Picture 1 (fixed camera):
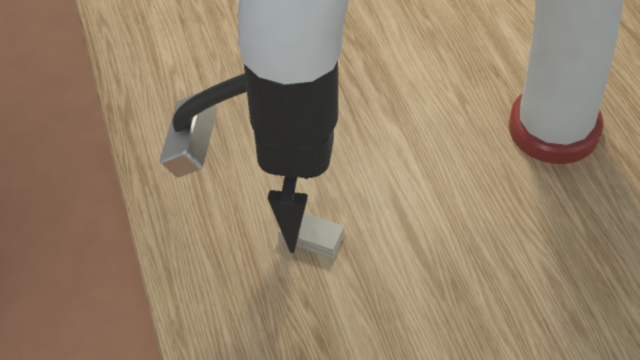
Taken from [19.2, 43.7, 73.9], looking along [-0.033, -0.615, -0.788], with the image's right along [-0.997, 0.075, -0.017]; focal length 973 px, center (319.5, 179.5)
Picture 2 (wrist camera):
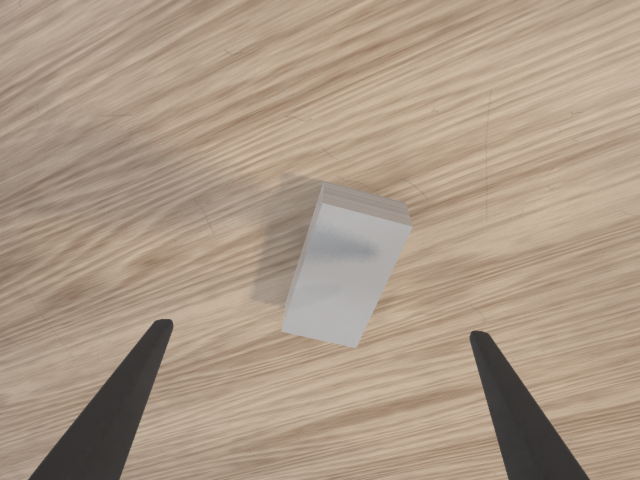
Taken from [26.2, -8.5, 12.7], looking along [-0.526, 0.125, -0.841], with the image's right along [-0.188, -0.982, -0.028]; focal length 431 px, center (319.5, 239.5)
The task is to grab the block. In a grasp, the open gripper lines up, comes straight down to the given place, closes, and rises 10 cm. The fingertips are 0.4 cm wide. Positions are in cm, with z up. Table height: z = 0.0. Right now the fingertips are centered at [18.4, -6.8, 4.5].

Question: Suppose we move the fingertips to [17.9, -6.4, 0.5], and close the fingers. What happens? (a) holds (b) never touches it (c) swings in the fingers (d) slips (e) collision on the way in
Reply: a
